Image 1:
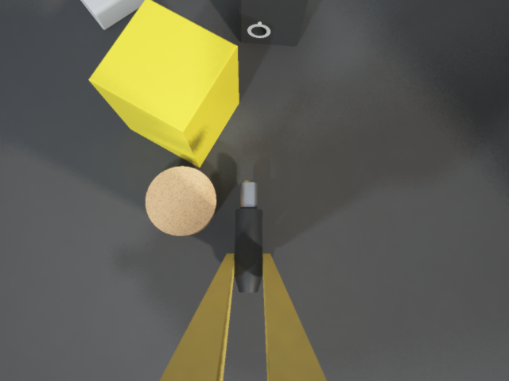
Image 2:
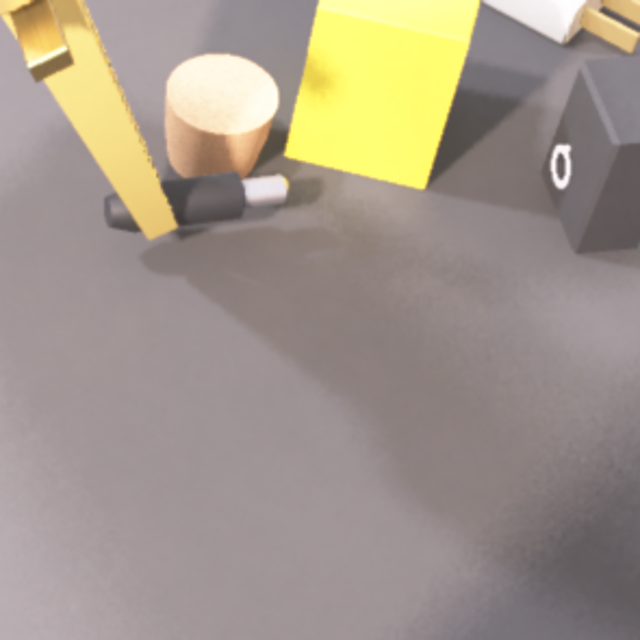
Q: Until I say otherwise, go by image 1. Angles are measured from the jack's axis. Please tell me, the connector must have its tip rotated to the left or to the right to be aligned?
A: To the right.

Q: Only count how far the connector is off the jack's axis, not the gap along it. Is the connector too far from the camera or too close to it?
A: Too close to the camera, by 1 mm.
